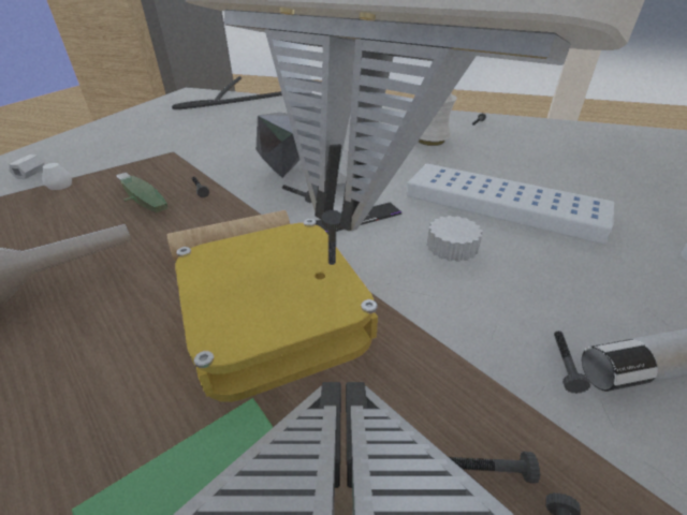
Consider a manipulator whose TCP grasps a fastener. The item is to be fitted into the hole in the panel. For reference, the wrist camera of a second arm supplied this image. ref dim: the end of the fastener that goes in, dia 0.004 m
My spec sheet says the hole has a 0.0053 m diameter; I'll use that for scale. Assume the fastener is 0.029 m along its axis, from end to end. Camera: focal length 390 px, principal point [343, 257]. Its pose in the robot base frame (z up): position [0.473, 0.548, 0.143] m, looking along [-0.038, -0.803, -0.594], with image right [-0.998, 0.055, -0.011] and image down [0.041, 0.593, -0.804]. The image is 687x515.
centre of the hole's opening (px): [319, 275]
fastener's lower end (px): [331, 262]
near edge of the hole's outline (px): [320, 278]
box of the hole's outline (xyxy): [314, 272, 325, 278]
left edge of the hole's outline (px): [314, 275]
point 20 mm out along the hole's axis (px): [317, 241]
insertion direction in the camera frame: [0.01, 0.80, 0.59]
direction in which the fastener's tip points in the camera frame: [-0.04, 0.68, 0.74]
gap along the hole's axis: 5 mm
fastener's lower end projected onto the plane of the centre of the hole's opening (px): [332, 270]
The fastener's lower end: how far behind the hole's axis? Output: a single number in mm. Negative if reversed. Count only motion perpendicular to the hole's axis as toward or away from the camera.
3
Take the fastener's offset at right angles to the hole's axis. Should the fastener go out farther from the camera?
No
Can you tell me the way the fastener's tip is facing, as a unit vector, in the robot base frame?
[0.04, -0.19, -0.98]
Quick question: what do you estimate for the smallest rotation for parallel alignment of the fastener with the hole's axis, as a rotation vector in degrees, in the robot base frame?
[11, 2, 0]
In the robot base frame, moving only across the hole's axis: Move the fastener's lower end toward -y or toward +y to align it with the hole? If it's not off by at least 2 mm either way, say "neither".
+y
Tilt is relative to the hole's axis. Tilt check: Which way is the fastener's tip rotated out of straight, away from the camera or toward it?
The tip is rotated 11.1° away from the camera.
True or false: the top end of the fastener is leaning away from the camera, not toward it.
False
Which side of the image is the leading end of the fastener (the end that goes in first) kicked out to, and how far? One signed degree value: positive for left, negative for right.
1.9°
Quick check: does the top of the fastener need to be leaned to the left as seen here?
Yes.
